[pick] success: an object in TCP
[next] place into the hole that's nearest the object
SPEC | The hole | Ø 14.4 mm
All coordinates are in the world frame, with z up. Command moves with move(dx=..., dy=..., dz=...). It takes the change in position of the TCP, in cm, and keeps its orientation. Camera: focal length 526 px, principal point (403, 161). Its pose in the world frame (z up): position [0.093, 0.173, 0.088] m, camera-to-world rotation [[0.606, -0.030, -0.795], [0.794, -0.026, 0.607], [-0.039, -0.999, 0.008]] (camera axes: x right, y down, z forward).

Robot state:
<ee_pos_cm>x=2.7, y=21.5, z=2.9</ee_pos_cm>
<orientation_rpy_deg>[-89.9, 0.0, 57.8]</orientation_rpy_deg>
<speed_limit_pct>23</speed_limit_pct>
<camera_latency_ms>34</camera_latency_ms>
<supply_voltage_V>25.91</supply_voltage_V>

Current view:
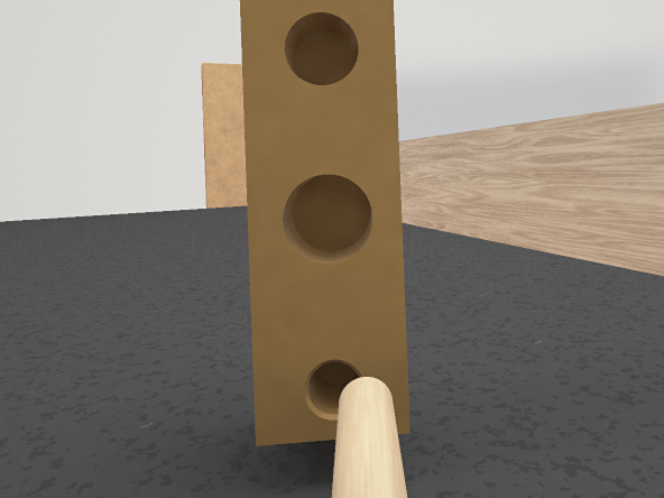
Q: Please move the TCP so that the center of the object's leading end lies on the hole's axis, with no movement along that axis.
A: move(dx=-0.5, dy=-0.7, dz=-0.1)
